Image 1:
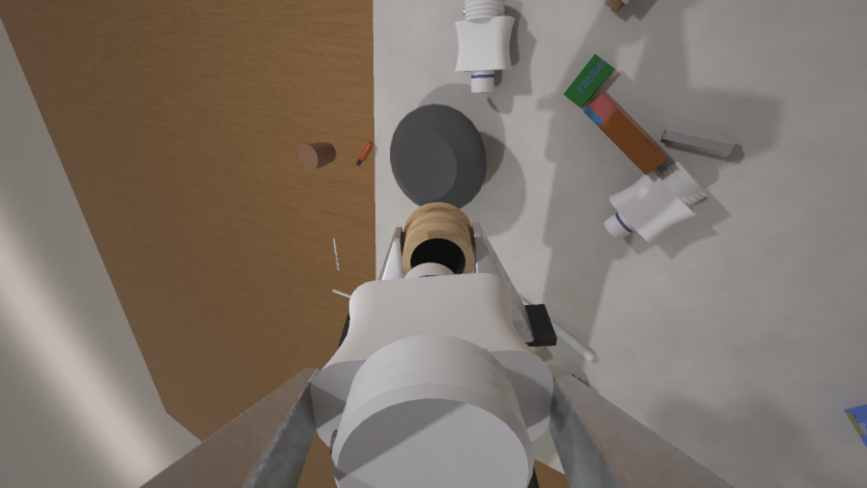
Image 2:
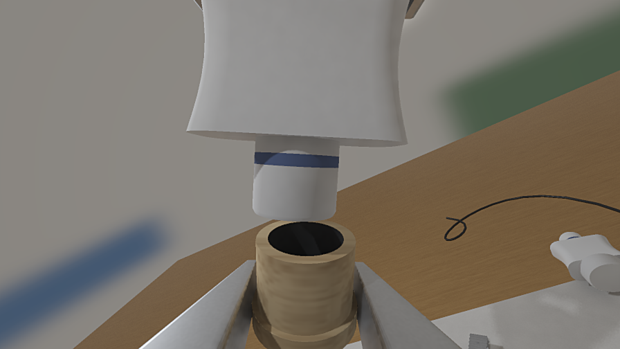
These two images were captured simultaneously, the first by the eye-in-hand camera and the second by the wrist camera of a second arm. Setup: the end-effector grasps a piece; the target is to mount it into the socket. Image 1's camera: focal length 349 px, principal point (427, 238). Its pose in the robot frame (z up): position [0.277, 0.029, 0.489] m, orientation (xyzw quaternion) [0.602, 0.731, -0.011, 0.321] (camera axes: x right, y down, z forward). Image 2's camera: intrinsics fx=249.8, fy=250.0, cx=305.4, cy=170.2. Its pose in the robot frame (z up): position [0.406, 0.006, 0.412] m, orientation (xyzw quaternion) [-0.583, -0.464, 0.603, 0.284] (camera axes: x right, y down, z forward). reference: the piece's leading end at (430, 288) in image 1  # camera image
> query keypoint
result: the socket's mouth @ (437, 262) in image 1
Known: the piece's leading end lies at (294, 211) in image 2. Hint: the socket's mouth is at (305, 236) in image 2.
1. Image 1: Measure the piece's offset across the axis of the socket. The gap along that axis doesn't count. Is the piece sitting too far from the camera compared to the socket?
Yes

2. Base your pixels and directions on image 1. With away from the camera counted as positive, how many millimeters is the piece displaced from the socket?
5.3 mm

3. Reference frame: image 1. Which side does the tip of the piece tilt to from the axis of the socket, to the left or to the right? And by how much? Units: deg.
Left, 1°

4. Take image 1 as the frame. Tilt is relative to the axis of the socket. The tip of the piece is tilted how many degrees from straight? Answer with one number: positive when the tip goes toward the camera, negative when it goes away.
-9°

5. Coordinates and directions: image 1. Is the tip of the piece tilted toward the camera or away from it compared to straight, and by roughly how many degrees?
Away from the camera, 9°

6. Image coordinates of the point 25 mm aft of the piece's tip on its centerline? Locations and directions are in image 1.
(430, 326)

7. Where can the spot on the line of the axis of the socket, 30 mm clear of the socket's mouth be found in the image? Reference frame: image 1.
(437, 314)

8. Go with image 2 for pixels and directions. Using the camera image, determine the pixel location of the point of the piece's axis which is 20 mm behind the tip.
(298, 129)

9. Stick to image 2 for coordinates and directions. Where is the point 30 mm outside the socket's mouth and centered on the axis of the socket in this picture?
(307, 123)

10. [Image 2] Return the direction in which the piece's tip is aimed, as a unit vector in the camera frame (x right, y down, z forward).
[-0.05, 1.00, 0.04]

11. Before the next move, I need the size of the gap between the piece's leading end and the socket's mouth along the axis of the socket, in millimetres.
8.8 mm

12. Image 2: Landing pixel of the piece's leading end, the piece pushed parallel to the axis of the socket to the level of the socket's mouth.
(294, 245)

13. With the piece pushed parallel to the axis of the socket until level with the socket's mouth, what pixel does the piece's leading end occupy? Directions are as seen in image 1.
(431, 274)

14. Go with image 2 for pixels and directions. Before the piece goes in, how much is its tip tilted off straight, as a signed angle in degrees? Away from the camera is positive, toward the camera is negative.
-8°

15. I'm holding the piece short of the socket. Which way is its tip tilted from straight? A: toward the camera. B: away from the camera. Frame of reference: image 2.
A

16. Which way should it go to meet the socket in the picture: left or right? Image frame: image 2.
Right

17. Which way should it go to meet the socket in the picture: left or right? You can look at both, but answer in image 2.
Right

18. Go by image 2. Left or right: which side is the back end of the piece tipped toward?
Right
